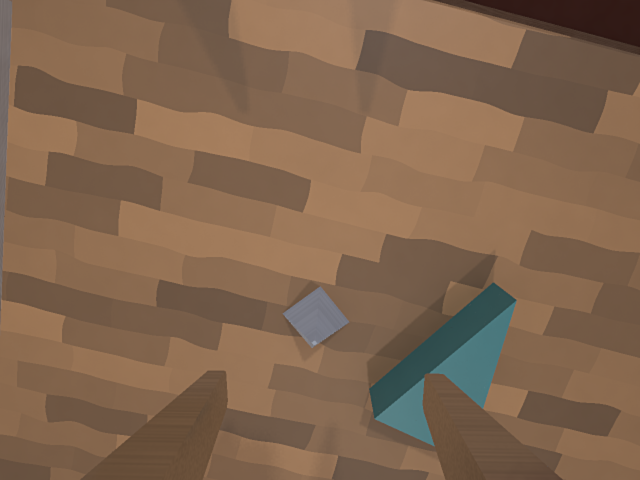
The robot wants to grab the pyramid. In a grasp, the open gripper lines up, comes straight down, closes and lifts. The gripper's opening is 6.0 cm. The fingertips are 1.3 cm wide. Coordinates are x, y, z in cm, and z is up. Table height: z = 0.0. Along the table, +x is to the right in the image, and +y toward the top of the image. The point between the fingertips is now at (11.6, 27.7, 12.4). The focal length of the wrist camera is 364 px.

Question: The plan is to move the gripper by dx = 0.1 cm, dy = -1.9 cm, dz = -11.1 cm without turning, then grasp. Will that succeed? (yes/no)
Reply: no

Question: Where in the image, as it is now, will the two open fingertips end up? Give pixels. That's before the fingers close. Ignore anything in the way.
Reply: (279, 301) and (377, 302)
